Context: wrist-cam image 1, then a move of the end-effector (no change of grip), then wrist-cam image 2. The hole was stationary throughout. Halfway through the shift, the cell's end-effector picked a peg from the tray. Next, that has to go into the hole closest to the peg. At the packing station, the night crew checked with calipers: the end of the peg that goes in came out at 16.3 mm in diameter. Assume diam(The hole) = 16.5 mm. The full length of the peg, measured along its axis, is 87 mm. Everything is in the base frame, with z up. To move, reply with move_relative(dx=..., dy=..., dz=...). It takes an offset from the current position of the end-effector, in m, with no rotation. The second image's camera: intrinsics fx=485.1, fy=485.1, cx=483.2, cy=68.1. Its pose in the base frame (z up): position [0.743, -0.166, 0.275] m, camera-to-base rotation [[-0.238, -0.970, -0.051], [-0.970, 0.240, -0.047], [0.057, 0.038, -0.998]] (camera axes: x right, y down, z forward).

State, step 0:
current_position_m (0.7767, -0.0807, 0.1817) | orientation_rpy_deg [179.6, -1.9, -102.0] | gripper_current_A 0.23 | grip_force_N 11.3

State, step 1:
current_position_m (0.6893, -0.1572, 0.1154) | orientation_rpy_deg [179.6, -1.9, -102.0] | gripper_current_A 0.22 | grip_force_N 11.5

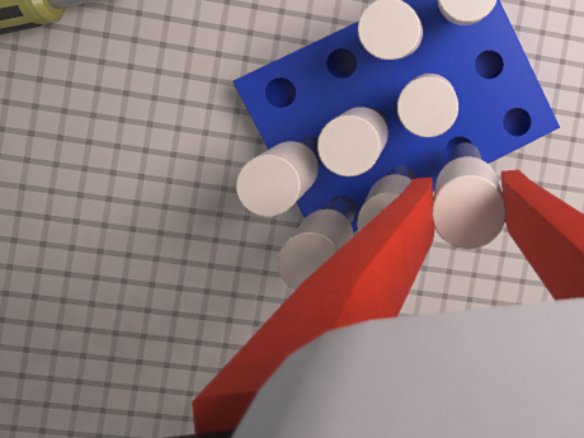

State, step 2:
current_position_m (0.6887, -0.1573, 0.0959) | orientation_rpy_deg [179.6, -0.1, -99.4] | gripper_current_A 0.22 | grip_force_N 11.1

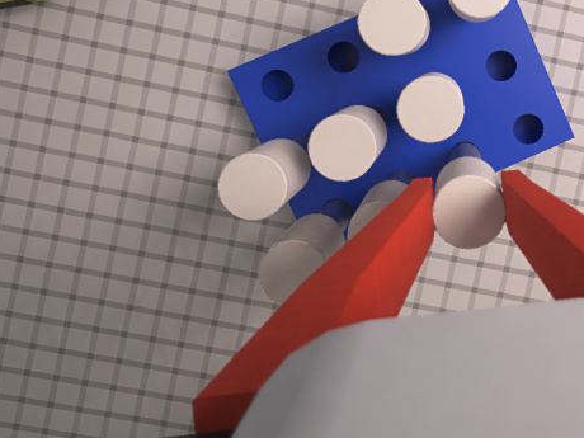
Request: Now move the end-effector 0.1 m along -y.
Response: move_relative(dx=0.0000, dy=-0.1000, dz=0.0000)
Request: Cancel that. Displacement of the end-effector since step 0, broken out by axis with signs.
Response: (-0.0880, -0.0766, -0.0858)
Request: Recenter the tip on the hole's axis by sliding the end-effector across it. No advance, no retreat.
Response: move_relative(dx=-0.0001, dy=0.0000, dz=0.0000)
